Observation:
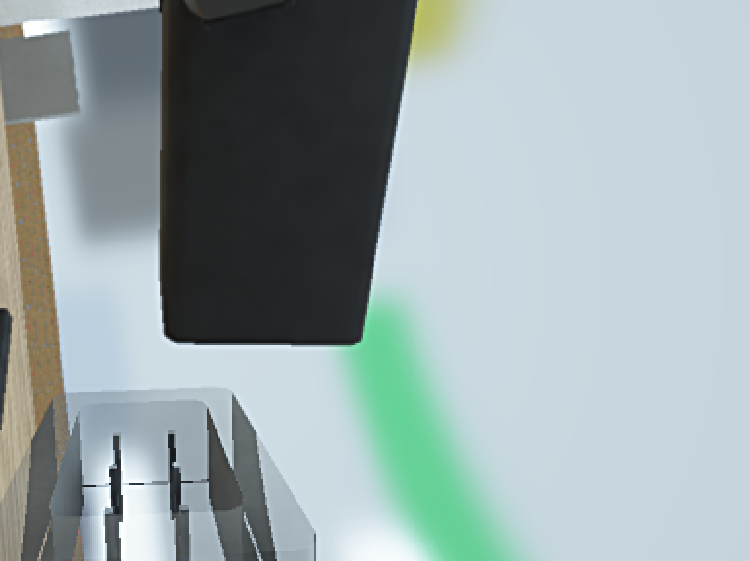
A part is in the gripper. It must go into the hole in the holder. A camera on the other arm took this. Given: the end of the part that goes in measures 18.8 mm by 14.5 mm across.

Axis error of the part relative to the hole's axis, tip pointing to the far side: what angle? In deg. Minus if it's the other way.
10

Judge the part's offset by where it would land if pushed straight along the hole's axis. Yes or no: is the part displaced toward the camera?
No

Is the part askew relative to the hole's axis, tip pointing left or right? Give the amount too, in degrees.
3° left

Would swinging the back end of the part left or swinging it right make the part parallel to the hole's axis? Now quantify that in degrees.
3° left

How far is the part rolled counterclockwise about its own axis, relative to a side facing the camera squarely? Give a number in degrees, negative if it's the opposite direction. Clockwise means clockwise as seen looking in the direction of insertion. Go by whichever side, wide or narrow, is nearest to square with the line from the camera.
13

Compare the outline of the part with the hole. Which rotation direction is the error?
Clockwise

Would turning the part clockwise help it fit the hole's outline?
No.

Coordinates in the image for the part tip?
(238, 301)

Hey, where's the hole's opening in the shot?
(144, 444)

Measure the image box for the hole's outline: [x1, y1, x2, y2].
[44, 399, 248, 518]

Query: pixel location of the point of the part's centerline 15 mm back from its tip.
(250, 131)

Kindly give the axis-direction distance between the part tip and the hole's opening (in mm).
14

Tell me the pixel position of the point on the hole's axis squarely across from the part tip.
(138, 305)

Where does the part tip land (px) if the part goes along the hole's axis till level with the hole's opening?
(239, 440)

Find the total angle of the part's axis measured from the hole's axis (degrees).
10
